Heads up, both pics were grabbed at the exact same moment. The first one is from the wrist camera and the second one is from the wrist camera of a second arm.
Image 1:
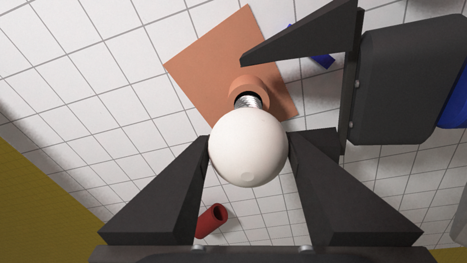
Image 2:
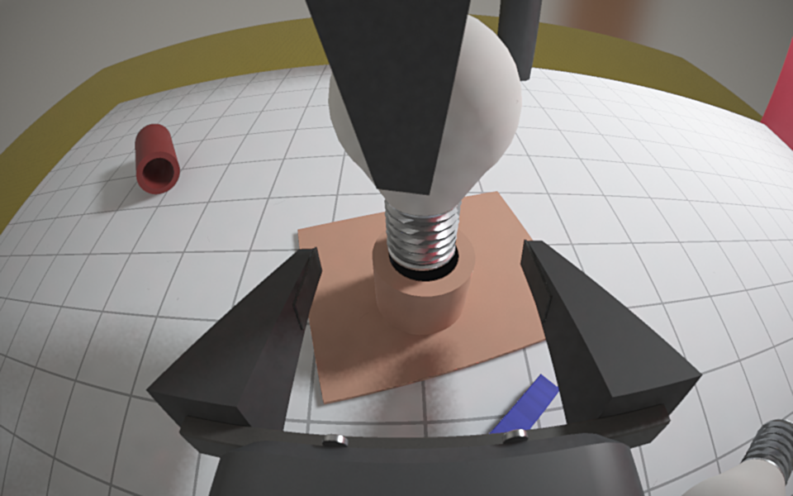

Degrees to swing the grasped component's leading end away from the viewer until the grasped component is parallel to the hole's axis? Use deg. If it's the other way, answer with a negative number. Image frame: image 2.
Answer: 1.9
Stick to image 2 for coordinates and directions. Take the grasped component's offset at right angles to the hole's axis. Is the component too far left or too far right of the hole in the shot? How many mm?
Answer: Left, 1.2 mm
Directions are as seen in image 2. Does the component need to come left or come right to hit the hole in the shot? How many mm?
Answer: Right, 1.2 mm
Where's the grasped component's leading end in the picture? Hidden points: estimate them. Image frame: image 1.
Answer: [248, 107]
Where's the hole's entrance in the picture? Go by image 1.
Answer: [248, 104]
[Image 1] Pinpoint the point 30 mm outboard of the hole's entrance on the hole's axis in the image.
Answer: [249, 120]
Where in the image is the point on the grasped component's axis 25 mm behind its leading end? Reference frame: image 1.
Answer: [248, 121]
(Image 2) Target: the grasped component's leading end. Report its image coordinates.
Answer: [421, 246]
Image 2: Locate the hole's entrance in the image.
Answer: [424, 253]
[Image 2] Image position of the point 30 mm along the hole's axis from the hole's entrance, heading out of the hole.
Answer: [428, 191]
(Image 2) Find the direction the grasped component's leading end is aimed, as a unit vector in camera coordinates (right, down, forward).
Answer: [0.02, 0.70, 0.72]
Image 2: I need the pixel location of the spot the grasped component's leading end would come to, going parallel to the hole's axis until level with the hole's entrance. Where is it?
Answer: [420, 252]
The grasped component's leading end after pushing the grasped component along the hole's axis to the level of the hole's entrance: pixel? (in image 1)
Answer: [248, 105]
